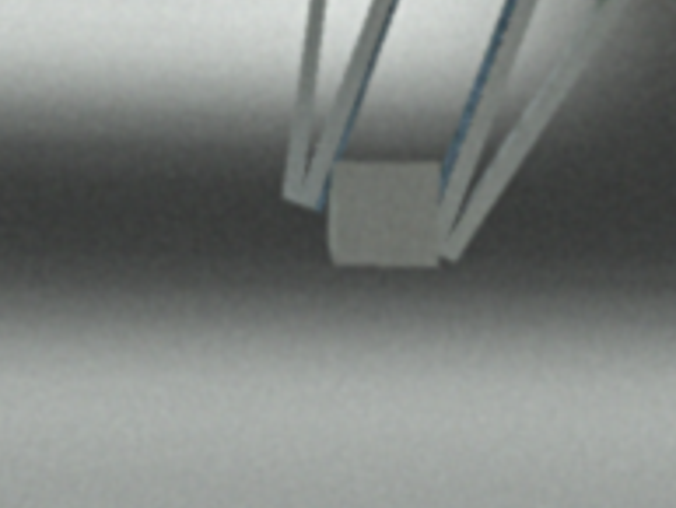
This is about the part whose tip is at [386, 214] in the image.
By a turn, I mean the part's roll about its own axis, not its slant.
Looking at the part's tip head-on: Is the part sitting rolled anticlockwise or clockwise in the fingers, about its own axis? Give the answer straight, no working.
anticlockwise

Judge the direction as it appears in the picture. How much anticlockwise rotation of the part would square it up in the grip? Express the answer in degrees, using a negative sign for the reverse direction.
-20

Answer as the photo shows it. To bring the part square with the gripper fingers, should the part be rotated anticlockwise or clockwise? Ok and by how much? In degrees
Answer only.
clockwise, 20°

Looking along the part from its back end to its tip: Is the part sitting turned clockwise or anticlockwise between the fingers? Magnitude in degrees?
clockwise, 20°
